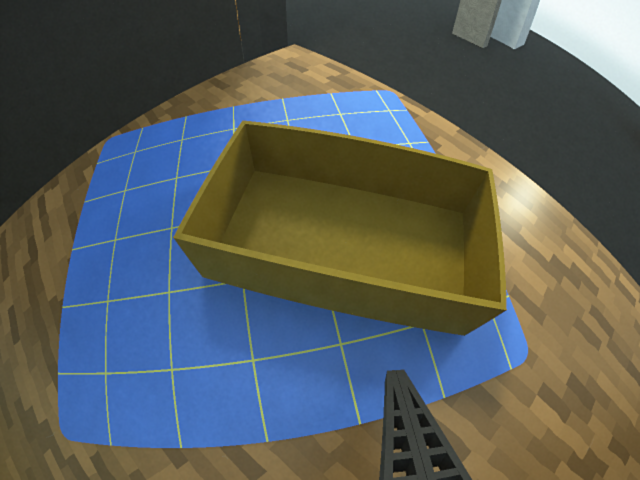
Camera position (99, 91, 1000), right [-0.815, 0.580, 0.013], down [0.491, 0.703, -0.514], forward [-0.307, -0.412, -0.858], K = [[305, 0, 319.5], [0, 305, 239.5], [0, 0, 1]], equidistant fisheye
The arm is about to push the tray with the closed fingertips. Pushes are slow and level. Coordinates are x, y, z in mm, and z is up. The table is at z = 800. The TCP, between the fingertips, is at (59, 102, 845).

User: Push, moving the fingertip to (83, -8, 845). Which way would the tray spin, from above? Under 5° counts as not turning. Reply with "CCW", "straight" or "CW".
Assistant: CW

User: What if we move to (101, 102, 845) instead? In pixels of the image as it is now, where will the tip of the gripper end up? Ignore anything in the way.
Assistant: (325, 426)

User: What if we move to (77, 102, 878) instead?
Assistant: (380, 394)

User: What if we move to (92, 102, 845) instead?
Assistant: (341, 415)

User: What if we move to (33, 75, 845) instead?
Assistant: (397, 306)
